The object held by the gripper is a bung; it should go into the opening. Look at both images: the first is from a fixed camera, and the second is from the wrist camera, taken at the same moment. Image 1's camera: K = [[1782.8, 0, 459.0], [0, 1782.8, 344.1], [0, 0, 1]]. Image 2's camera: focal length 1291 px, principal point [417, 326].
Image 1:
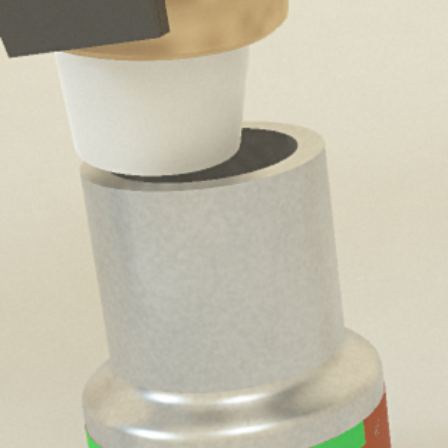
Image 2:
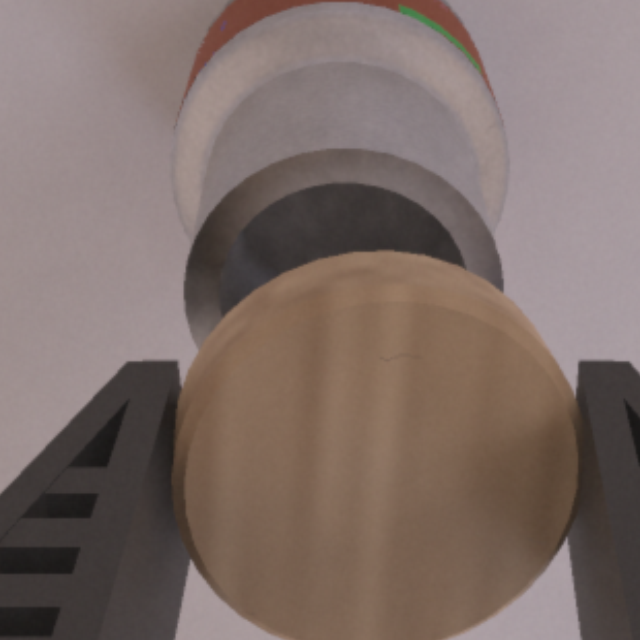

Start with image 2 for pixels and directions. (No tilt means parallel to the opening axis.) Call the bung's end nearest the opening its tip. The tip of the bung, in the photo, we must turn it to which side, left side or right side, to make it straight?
right

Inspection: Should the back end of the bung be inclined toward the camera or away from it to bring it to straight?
The back end should be inclined 7° away from the camera.

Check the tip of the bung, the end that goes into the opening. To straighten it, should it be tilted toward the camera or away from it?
Toward the camera

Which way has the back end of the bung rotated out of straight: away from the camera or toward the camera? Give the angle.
Toward the camera, 7°

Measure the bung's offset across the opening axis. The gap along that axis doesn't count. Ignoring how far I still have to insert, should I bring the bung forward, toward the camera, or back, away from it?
I should bring it forward.
